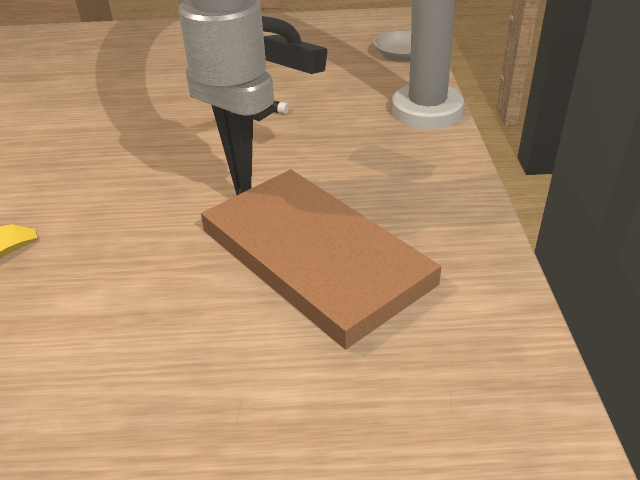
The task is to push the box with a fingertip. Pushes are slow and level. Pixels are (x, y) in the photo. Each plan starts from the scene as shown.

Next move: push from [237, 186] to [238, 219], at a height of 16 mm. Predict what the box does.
It slides, and turns counterclockwise by about 10° (seen from above).

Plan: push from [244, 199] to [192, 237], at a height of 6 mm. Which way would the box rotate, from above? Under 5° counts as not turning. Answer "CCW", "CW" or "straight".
CCW

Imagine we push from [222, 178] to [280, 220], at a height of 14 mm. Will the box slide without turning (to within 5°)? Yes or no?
Yes
